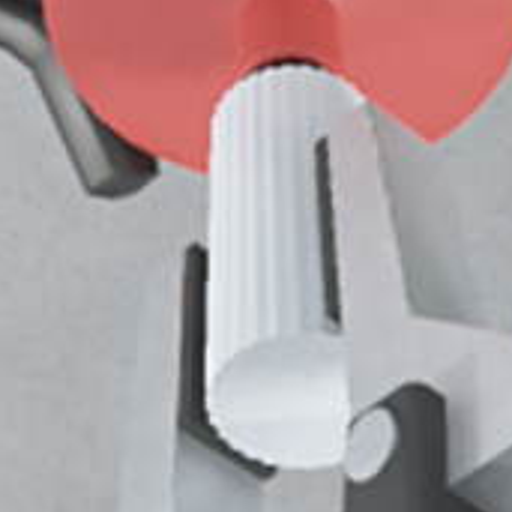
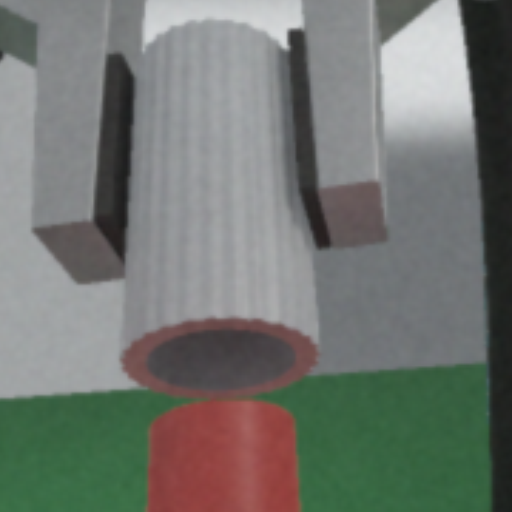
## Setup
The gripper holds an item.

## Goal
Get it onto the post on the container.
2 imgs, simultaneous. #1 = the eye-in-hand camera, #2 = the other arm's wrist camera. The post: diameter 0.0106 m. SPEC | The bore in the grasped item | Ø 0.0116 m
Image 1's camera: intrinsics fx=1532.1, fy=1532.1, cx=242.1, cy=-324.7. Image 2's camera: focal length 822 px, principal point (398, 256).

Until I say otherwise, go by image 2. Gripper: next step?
It's lined up and straight, so guide it straight on.
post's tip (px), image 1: (291, 92)
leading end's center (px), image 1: (292, 129)
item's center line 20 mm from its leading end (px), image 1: (300, 297)
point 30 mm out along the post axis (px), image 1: (302, 346)
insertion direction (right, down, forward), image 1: [0.00, -0.44, 0.90]
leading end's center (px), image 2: (222, 362)
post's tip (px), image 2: (223, 424)
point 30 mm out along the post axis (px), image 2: (219, 119)
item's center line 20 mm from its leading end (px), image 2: (219, 160)
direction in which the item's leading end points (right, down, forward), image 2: [0.12, 0.85, -0.51]
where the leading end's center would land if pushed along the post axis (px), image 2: (223, 424)
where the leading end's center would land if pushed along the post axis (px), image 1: (291, 92)
